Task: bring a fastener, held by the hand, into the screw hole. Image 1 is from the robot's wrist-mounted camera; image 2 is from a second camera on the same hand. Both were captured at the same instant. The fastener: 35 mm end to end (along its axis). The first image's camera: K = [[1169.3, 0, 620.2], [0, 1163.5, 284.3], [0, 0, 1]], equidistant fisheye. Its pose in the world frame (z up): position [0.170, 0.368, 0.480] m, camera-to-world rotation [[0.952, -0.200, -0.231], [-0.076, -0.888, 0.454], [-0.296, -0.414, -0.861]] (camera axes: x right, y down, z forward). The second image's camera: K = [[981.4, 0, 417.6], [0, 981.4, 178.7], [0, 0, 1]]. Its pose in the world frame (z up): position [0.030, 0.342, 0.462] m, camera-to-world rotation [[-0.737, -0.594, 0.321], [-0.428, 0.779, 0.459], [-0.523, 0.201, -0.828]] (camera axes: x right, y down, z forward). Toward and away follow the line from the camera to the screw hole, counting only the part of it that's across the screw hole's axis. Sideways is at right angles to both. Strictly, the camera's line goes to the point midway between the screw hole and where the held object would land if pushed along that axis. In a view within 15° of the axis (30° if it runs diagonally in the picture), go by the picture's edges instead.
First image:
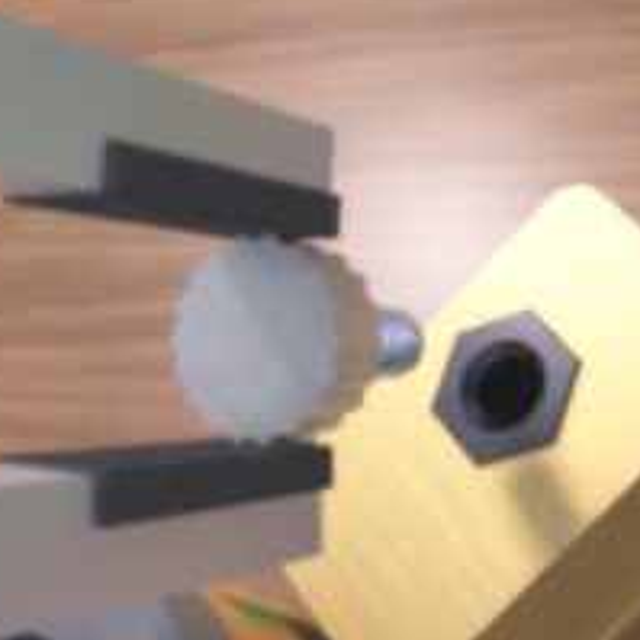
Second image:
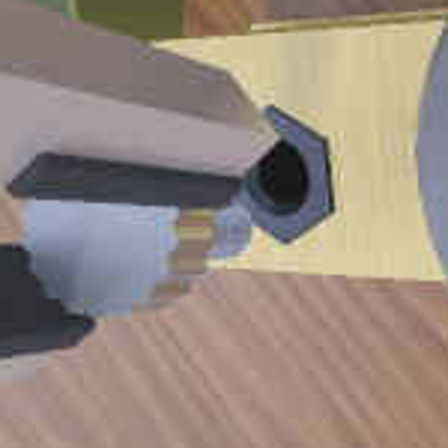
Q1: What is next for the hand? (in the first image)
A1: Tilt the fastener's back end 14° toward the top of the picture and 12° to the far side, pivoting on its leading end. Shift the fastener 3.1 mm toward the top of the picture and 5.5 mm to the near side. Then push it straight in.
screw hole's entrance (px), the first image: (501, 385)
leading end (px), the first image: (396, 343)
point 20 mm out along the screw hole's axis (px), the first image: (438, 344)
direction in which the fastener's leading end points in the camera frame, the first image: [0.30, 0.06, 0.95]
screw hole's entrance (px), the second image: (275, 176)
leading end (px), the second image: (227, 229)
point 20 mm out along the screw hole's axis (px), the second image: (206, 200)
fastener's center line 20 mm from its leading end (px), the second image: (160, 228)
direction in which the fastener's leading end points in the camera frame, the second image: [0.30, 0.06, 0.95]
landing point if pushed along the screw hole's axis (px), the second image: (298, 201)
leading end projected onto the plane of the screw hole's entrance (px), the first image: (465, 386)
